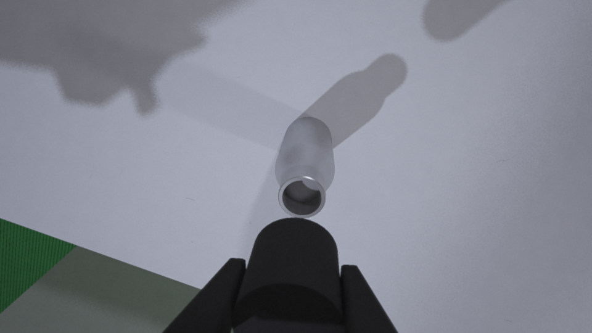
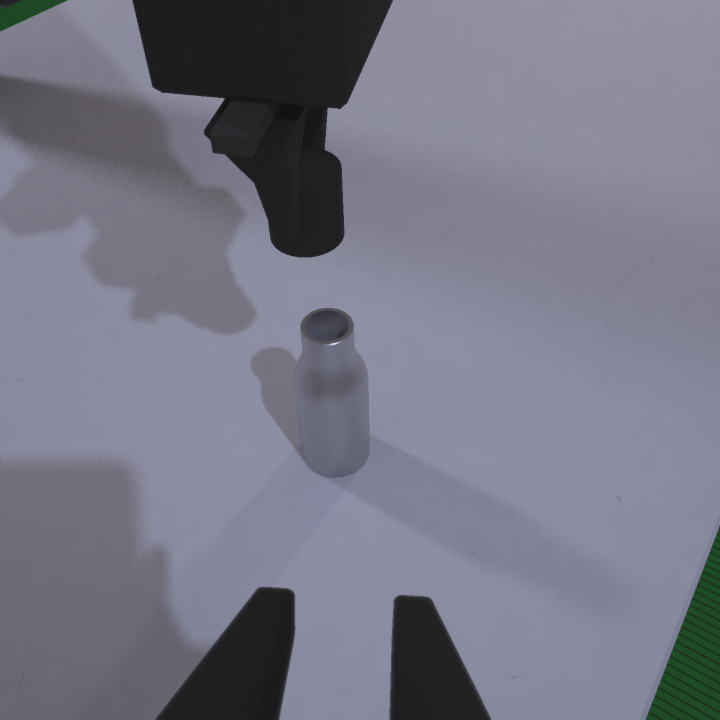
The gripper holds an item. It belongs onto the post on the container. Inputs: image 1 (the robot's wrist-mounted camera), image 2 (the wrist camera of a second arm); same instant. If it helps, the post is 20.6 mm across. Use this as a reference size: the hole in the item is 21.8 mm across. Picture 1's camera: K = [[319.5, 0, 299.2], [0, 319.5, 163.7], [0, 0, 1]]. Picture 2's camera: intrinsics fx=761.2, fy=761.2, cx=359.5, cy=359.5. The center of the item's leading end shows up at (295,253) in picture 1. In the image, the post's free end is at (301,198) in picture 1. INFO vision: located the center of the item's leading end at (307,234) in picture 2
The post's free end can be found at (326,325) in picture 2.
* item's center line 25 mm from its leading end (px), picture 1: (287,323)
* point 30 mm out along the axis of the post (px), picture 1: (297,240)
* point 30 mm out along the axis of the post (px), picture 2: (322,264)
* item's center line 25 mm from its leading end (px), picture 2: (301,171)
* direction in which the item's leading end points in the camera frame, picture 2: [0.02, 0.68, 0.73]
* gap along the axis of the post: 42 mm
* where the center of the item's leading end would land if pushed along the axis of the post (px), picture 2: (315,323)
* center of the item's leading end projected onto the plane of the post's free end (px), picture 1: (302,188)
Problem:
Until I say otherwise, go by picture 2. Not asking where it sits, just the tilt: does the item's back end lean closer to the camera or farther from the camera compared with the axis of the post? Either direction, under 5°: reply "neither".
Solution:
neither
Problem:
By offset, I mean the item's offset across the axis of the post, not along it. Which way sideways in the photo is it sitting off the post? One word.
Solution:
left
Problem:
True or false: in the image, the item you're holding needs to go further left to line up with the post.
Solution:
False
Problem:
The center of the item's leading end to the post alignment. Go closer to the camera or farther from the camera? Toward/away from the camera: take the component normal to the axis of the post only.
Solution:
closer
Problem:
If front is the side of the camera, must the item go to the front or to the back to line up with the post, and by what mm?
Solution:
To the front, 2 mm.
